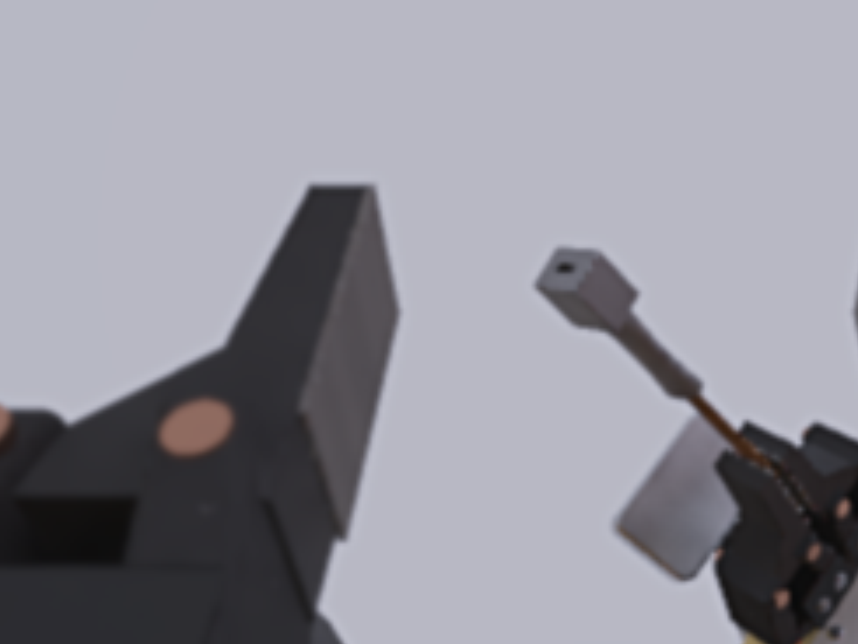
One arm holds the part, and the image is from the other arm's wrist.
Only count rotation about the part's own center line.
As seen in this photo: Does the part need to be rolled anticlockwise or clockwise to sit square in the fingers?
clockwise
